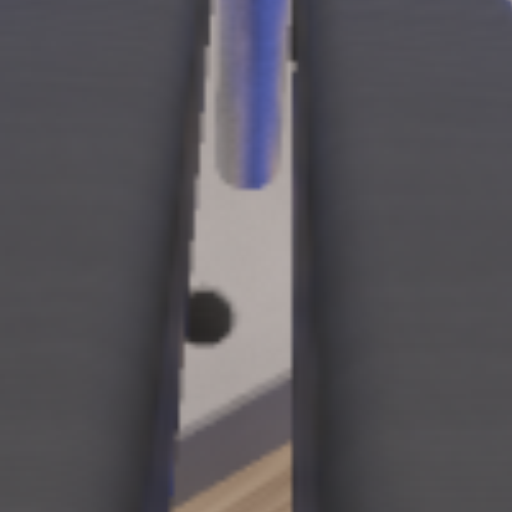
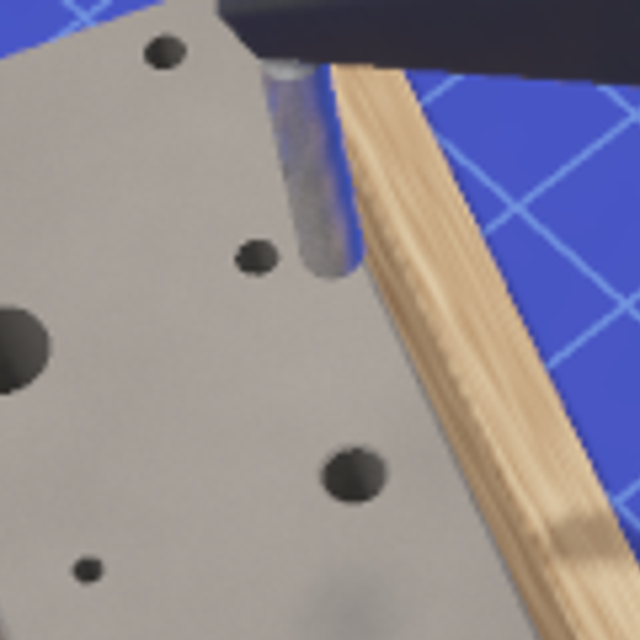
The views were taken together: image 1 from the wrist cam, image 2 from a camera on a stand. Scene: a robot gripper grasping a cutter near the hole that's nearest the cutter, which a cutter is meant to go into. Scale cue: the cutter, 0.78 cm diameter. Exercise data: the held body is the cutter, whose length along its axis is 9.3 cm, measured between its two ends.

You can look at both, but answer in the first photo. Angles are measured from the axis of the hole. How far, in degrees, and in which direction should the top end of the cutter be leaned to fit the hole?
5° to the right
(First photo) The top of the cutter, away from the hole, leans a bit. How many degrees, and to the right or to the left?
5° to the left
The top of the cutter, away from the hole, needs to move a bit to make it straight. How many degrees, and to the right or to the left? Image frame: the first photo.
5° to the right
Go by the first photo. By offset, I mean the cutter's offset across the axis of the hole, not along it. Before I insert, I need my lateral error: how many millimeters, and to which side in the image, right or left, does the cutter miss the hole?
1.8 mm, right
